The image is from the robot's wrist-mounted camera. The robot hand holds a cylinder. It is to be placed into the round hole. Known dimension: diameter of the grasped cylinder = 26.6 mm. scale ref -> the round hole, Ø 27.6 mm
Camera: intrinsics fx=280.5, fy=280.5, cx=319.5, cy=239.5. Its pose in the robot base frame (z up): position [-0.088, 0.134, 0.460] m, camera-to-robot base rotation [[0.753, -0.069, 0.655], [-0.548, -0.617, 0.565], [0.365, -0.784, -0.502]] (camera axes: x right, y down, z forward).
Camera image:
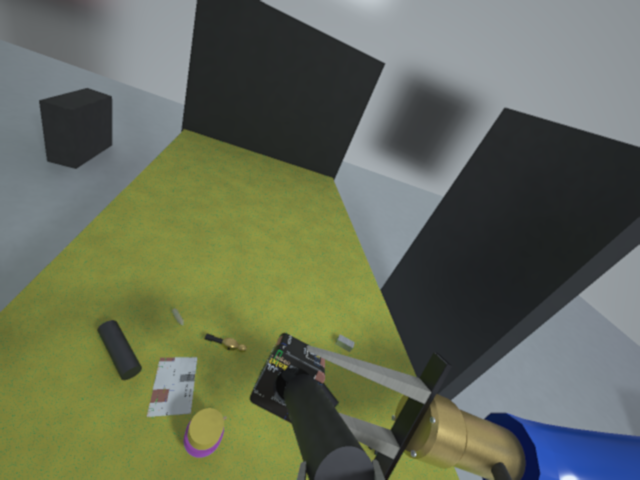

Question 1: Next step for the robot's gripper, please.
Swing the cylinder's rear end 13 degrees left and 12 degrees farther from the camera, pivoting on its tip. Shift the cylinder 7.3 mm left. Then push it straight in.
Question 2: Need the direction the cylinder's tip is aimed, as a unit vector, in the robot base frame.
[0.43, 0.60, -0.68]
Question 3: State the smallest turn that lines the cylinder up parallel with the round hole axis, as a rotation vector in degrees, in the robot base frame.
[7, -15, -9]
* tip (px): (302, 393)
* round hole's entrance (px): (293, 386)
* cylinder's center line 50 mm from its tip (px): (319, 429)
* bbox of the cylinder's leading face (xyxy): [283, 374, 319, 413]
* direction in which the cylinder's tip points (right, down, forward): [-0.25, 0.13, 0.96]
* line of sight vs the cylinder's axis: 23 degrees
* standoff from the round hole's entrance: 7.9 mm
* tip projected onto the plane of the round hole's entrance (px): (302, 387)
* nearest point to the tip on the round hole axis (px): (292, 392)
